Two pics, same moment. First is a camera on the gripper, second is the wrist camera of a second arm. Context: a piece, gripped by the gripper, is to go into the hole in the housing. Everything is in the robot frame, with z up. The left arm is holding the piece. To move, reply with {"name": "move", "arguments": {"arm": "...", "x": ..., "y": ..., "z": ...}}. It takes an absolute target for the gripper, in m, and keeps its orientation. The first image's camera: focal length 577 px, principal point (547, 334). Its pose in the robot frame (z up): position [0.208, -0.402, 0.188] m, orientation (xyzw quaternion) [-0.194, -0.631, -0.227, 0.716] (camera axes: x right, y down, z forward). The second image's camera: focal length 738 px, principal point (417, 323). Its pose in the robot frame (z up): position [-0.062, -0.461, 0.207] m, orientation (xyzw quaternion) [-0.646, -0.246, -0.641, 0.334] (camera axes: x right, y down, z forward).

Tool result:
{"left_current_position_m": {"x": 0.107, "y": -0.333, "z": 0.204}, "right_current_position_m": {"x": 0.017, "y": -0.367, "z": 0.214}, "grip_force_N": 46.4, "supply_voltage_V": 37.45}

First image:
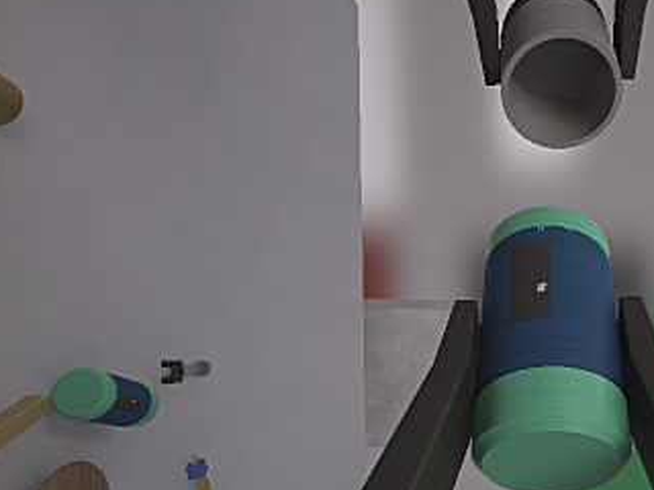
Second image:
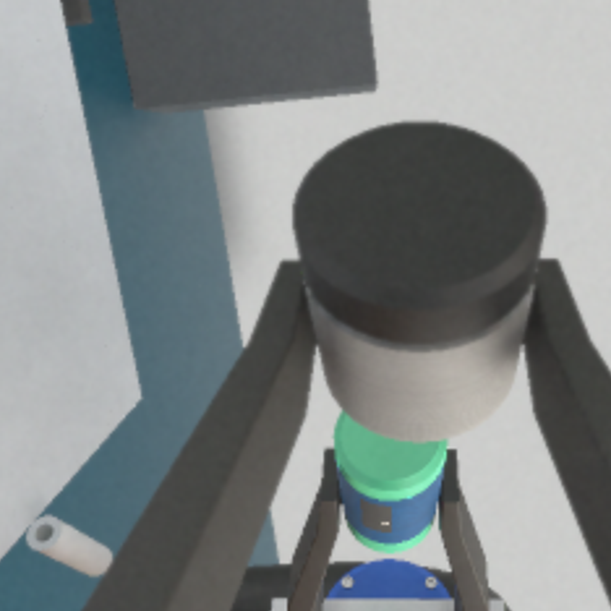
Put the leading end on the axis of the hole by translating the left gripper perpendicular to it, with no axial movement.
{"name": "move", "arguments": {"arm": "left", "x": 0.110, "y": -0.345, "z": 0.210}}
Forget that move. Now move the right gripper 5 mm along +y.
{"name": "move", "arguments": {"arm": "right", "x": 0.017, "y": -0.362, "z": 0.214}}
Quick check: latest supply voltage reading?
37.45 V
